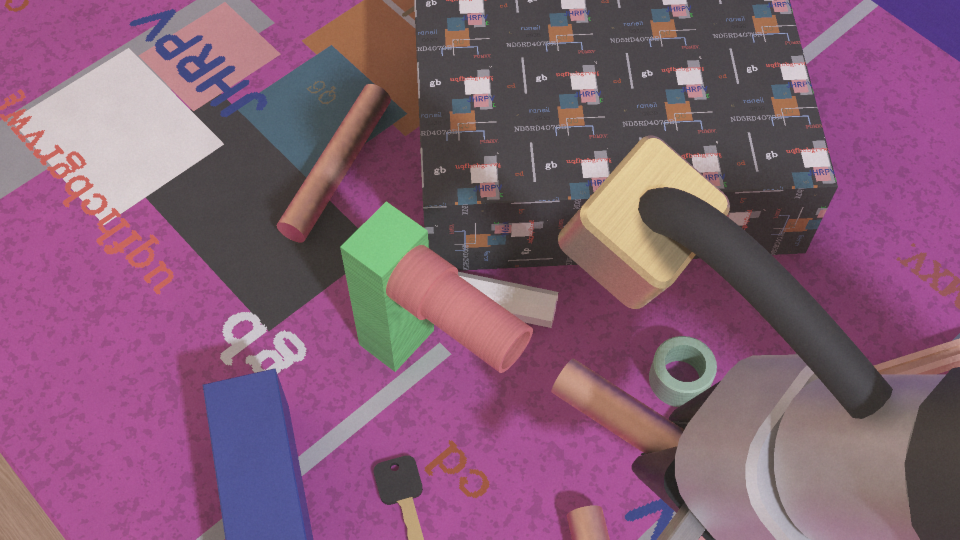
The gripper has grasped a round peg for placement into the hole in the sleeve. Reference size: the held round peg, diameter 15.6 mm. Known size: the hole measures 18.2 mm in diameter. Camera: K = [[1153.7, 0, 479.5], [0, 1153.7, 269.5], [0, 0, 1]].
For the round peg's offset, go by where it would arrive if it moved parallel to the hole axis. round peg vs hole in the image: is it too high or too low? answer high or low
high

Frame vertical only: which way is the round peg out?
Toward the top

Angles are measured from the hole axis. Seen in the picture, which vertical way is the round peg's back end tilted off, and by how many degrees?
Up, 2.8°

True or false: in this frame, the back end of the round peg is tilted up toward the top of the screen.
True

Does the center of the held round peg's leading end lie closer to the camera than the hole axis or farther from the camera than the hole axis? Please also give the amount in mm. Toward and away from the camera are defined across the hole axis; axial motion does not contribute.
7.0 mm closer

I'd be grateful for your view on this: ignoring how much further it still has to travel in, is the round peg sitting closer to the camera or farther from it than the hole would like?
closer

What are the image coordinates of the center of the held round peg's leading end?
(562, 375)

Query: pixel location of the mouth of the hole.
(515, 350)

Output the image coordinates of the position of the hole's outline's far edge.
(520, 353)

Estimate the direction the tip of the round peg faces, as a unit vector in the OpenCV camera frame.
[-0.81, -0.52, 0.28]

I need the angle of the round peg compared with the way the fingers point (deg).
54.6

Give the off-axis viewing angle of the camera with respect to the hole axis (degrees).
75.6

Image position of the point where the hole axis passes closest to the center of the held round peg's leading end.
(561, 383)
